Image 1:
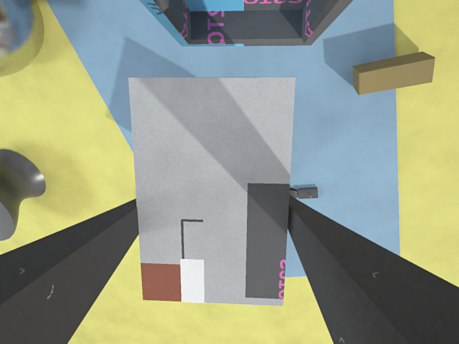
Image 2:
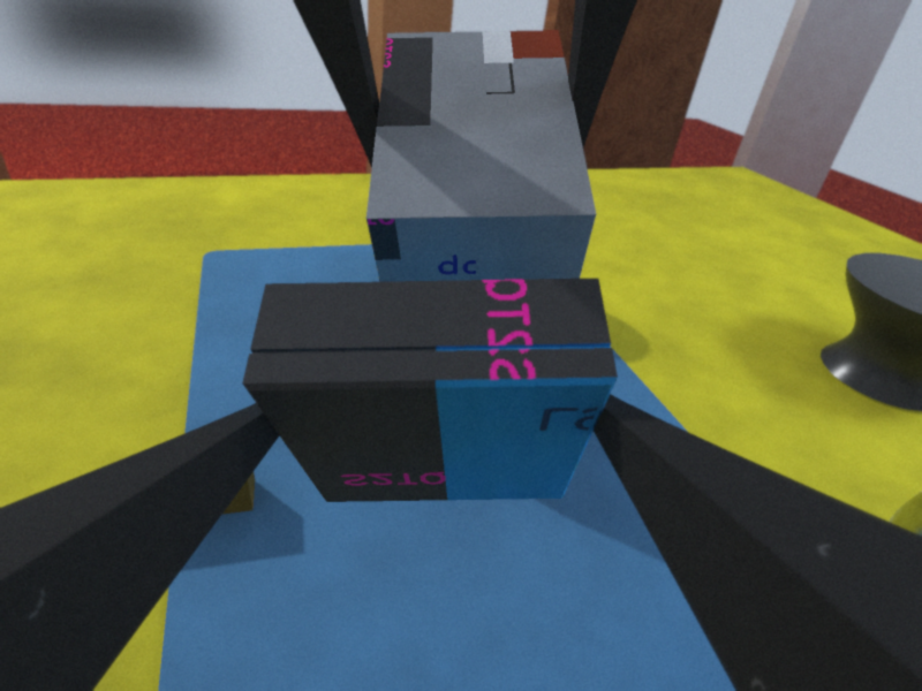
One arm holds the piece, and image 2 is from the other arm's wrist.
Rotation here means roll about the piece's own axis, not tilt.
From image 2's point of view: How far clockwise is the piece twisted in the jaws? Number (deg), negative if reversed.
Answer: 3

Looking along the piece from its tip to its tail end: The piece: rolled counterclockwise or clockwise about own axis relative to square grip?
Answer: clockwise
